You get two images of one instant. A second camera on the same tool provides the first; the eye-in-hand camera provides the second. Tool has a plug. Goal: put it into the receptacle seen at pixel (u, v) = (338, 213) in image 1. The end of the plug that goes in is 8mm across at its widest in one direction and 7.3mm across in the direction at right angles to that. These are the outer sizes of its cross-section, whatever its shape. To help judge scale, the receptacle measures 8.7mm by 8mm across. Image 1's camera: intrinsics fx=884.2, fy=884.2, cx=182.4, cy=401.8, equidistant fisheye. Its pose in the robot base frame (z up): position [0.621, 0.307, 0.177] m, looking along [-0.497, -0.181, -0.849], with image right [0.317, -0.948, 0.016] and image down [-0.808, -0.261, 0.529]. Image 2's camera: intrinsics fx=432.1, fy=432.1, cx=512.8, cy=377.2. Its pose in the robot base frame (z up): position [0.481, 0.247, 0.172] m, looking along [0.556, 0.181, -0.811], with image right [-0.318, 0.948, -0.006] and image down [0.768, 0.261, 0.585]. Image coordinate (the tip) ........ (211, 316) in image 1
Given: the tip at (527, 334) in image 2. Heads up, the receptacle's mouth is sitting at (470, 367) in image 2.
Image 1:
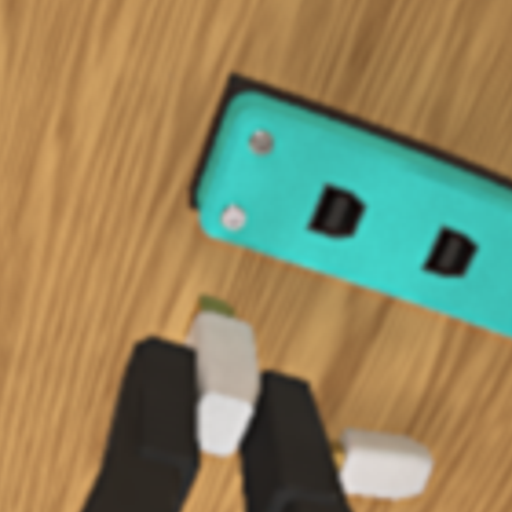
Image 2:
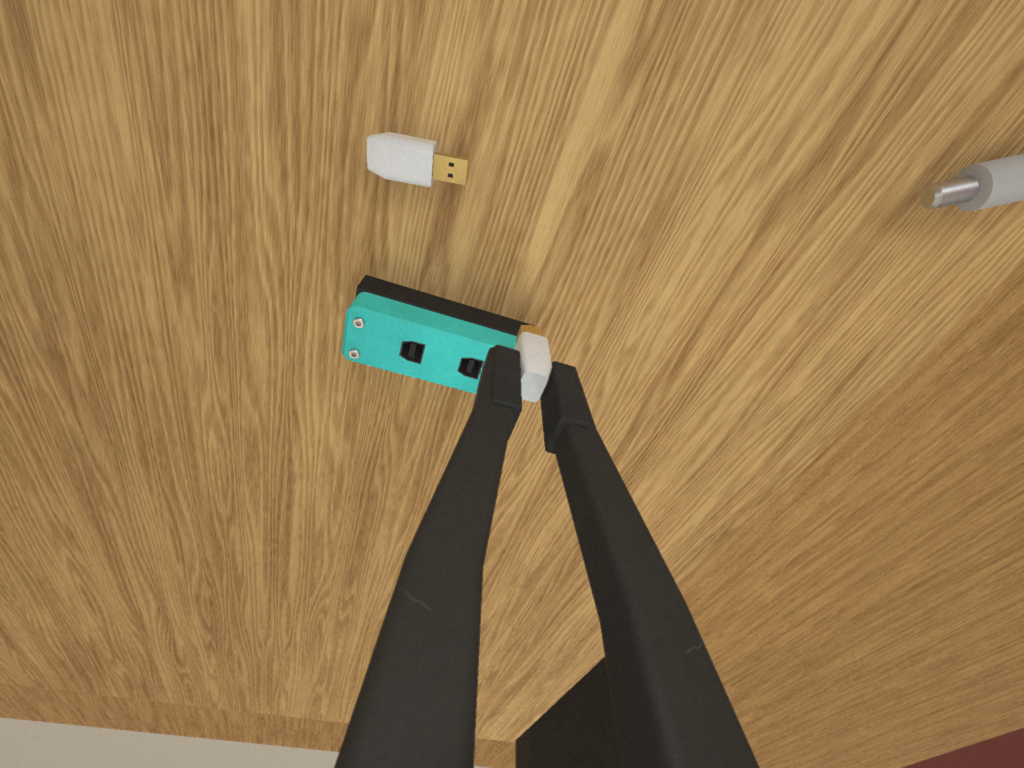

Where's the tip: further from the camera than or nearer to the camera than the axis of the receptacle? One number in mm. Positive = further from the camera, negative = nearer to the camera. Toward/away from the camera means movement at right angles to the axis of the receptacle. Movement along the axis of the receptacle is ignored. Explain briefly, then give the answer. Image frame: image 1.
Image 1: tip at (211, 316), receptacle at (338, 213)
Image 2: tip at (527, 334), receptacle at (470, 367)
Let g be the gap along the axis, d the offset away from image 1's camera, and s the offset to the right in image 1
s ≈ -27.1 mm
In image 1 it looks 6.1 mm out along the axis: 0.38 g + 0.9 d + 0.21 s = 6.1
In image 2 it looks -15.4 mm out along the axis: 0.57 g - 0.73 d + 0.38 s = -15.4
Solving: g = 5.1 mm, d = 11.0 mm
=> 11.0

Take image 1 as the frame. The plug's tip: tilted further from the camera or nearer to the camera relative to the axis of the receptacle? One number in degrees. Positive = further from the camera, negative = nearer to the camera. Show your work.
If it were straight, the plug would be seen about 27° from end-on
It's seen about 28° from end-on
Its rear end leans 28 - 27 = 1° further from the camera, so its tip points nearer to the camera
=> -1

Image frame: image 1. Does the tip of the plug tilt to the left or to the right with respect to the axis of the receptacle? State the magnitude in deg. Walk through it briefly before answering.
Tip at (211, 316)
30 mm back along its center line: (217, 409)
If it were straight, that would be at (220, 404)
The difference has a component of 4.0 px to the left
At about 6.52 px/mm, that's 4.0 / 6.52 = 0.6 mm
Its rear end leans asin(0.6 / 30) = 1° that way, so its tip points to the right
=> Right, 1°

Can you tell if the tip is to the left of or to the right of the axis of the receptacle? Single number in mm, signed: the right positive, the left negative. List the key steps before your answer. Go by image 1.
Tip at (211, 316), receptacle at (338, 213)
Gap along the axis ≈ 4.8 mm
Pushed straight in, it lands at (210, 305)
Its miss has a component of 148.2 px to the left
Scale that way ≈ 5.46 px/mm
Offset = 148.2 / 5.46 = 27.1 mm
=> -27.1
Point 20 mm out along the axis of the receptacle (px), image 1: (359, 256)
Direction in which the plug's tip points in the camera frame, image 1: [0.00, -0.56, 0.83]
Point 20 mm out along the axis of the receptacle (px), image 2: (465, 398)
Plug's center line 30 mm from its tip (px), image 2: (530, 379)
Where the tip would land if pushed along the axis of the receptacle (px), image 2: (527, 327)
